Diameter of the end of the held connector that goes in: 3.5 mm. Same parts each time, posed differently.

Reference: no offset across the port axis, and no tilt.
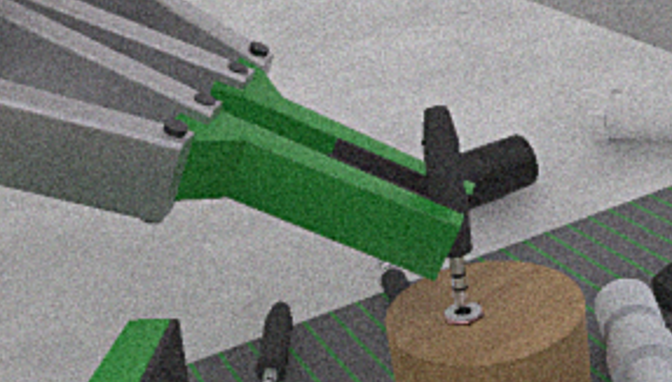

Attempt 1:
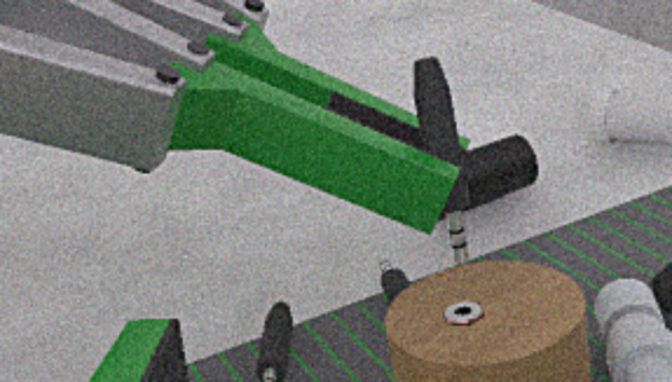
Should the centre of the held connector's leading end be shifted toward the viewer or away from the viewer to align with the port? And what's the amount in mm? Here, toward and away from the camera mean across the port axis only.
Toward, 2 mm
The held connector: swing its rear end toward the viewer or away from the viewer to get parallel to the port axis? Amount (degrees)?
Toward, 1.9°

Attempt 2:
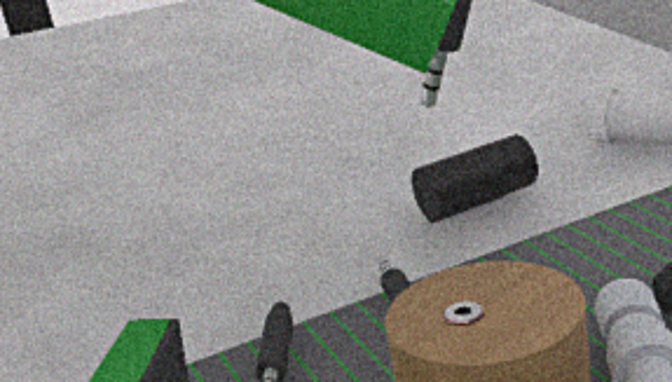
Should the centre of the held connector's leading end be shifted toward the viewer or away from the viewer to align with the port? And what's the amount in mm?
Away, 5 mm
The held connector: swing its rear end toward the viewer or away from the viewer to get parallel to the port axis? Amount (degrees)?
Away, 10.7°

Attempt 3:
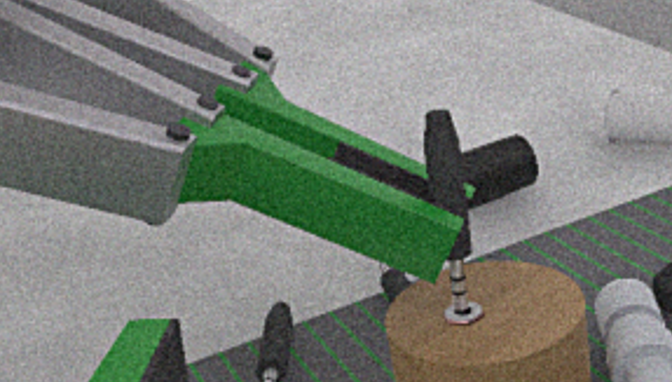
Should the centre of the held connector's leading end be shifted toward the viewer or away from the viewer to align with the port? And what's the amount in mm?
Toward, 1 mm
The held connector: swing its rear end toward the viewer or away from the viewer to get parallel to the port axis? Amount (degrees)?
Toward, 2.4°

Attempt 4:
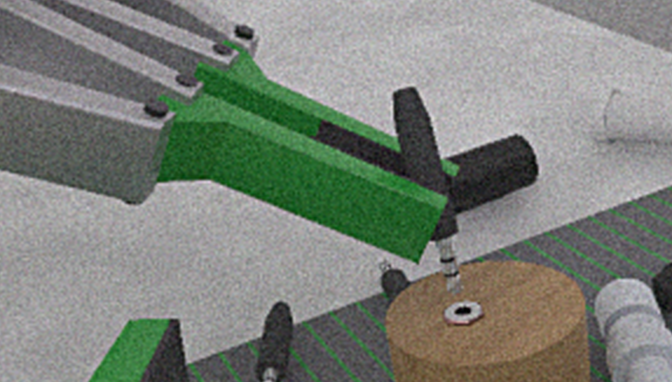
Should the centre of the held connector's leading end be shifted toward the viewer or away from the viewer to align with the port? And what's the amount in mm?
Away, 1 mm
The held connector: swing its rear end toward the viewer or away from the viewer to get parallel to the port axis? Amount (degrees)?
Toward, 8.2°
